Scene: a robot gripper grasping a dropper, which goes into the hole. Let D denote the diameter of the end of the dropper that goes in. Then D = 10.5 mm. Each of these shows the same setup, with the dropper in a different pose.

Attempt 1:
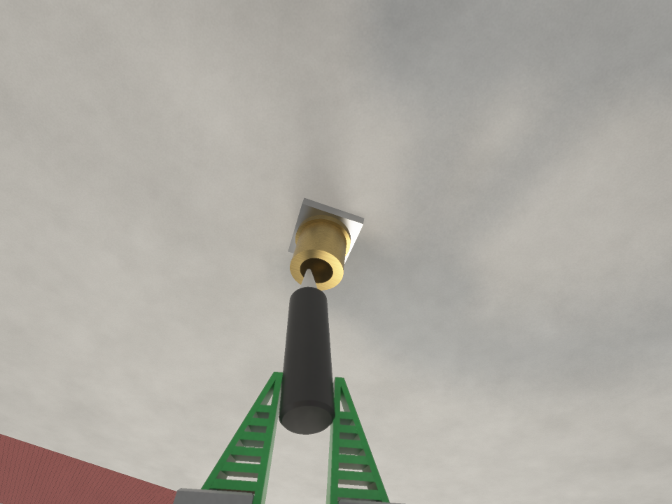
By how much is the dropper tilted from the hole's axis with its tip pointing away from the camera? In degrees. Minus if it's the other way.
9
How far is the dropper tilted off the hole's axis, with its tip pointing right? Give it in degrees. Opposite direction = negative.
-8
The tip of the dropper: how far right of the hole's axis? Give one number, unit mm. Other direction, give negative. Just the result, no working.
-4
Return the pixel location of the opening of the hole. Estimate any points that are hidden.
(316,271)

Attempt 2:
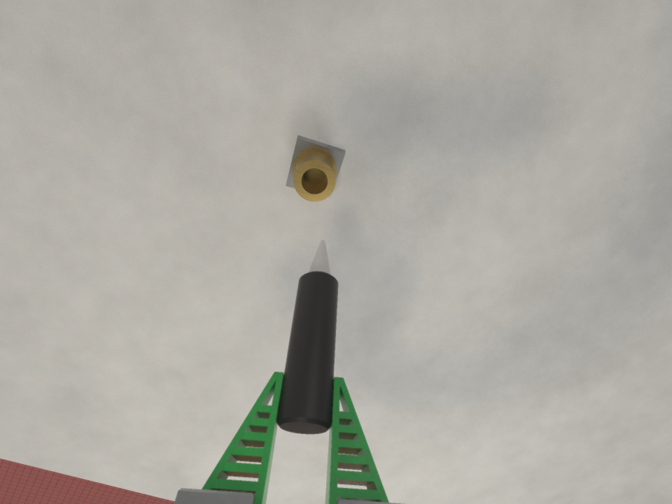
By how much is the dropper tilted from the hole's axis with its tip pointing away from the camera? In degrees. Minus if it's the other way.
-18
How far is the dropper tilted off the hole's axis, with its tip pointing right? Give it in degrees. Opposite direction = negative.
5
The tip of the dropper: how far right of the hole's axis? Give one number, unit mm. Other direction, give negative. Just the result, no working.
4
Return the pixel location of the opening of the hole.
(314,181)

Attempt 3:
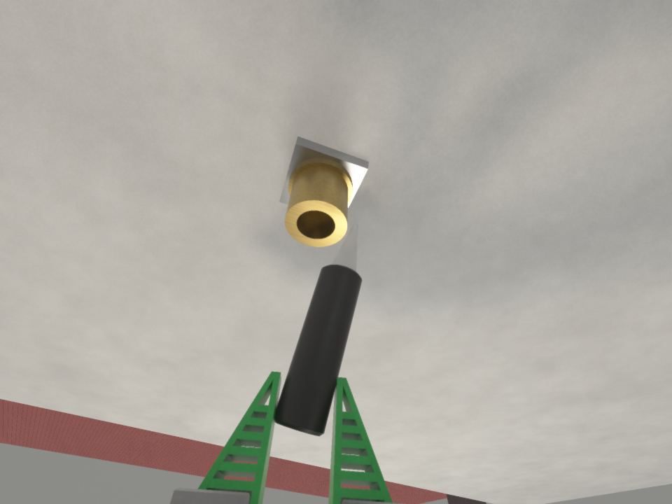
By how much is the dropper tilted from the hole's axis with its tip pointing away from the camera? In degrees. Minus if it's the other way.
-14
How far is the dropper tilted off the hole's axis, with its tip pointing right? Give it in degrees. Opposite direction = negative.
12
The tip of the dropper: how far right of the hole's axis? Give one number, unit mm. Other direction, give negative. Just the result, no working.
16
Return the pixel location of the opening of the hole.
(315,225)

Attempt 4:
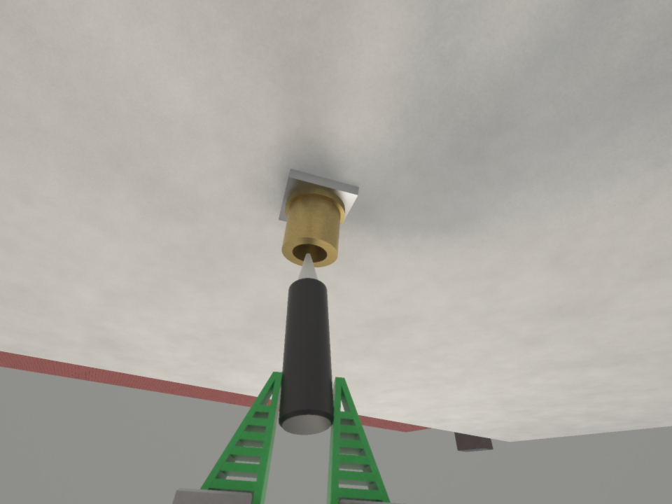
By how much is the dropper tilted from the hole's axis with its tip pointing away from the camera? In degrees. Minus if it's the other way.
19
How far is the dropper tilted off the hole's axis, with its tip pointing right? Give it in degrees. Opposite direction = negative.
-4
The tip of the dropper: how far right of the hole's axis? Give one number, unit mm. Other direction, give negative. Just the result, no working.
-1
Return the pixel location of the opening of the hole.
(309,253)

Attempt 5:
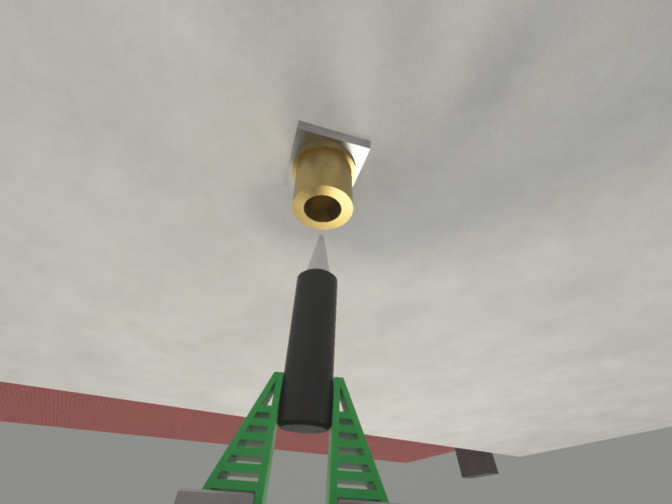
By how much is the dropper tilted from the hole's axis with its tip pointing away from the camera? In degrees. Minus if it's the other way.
2
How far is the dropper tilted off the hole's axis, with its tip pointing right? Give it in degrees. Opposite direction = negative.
2
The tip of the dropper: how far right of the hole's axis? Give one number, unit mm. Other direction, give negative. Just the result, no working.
0
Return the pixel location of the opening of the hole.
(322,209)

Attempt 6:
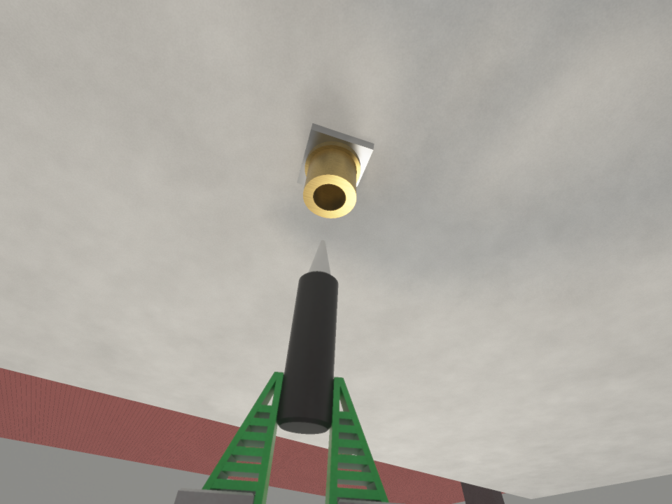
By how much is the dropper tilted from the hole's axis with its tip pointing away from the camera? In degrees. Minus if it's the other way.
0
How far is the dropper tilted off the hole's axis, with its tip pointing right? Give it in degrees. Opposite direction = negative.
-1
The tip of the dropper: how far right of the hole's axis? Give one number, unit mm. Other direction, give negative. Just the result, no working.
-1
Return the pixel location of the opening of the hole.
(329,197)

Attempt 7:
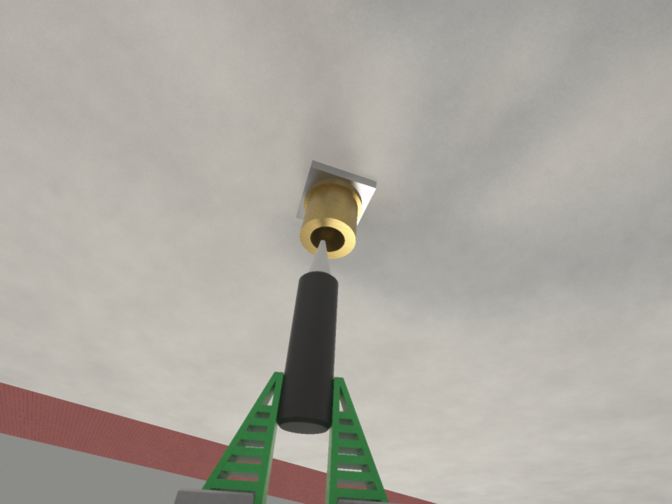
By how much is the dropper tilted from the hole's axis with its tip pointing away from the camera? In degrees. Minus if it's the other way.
-1
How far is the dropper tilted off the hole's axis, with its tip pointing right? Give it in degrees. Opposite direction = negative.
-3
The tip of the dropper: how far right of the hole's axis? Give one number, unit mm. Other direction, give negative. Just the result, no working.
-2
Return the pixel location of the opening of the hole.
(327,239)

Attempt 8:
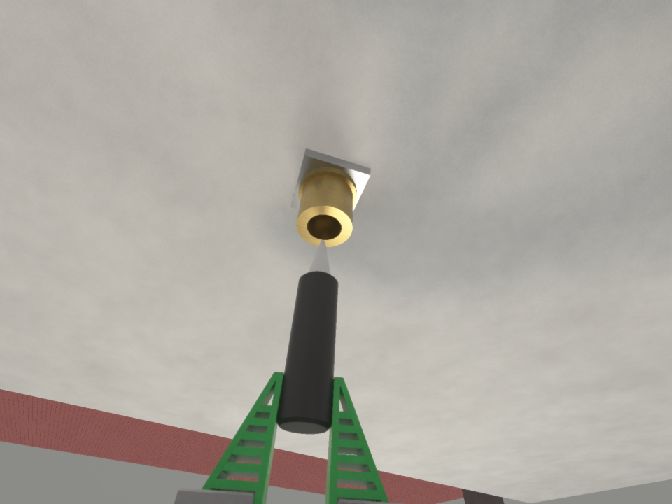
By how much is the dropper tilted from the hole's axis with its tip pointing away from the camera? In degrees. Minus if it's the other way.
0
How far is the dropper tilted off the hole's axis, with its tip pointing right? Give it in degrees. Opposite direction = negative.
0
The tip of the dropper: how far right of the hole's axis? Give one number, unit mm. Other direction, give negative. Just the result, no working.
0
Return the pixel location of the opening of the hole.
(324,227)
